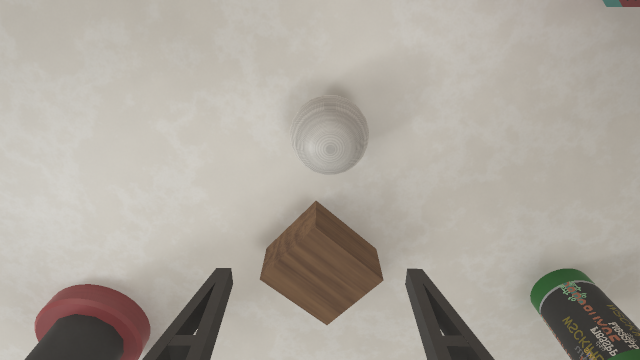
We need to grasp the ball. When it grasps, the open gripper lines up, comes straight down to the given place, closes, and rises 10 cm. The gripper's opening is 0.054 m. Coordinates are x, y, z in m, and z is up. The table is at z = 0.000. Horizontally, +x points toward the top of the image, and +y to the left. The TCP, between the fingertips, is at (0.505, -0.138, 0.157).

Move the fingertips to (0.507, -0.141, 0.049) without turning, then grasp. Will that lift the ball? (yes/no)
no
